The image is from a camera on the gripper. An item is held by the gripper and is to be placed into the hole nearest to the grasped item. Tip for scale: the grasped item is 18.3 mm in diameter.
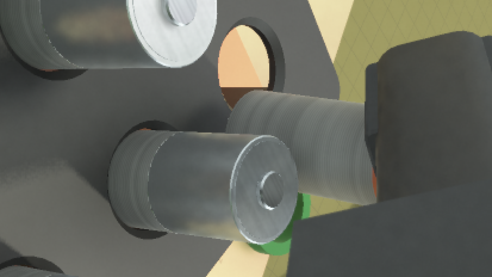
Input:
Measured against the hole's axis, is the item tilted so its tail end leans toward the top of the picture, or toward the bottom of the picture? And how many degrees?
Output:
6 degrees down
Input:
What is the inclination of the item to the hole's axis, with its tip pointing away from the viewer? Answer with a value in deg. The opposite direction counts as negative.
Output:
-2
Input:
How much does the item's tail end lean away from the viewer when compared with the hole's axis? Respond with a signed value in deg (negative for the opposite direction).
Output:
+2
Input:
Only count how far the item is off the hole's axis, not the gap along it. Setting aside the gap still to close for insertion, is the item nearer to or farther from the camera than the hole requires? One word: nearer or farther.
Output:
nearer
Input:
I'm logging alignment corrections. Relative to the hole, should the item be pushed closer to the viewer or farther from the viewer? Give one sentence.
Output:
It should be pushed farther from the viewer.
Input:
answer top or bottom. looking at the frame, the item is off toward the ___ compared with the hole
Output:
bottom
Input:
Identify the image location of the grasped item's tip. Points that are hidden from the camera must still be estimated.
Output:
(253, 136)
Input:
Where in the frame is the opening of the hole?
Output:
(253, 70)
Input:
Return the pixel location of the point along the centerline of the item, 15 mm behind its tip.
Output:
(315, 146)
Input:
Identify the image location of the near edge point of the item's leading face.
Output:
(223, 137)
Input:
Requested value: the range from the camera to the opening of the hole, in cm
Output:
18.4 cm
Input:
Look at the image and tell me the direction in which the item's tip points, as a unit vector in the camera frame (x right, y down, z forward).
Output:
[-0.84, -0.15, 0.51]
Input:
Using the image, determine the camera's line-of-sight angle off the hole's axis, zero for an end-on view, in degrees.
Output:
50
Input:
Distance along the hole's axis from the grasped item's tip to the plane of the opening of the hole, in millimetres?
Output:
8 mm
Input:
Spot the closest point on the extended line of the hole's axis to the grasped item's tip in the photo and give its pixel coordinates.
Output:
(283, 69)
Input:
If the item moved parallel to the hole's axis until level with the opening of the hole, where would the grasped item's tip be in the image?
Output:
(222, 134)
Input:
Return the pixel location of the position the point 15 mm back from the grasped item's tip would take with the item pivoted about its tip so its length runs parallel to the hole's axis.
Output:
(314, 138)
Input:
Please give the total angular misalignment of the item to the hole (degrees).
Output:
6
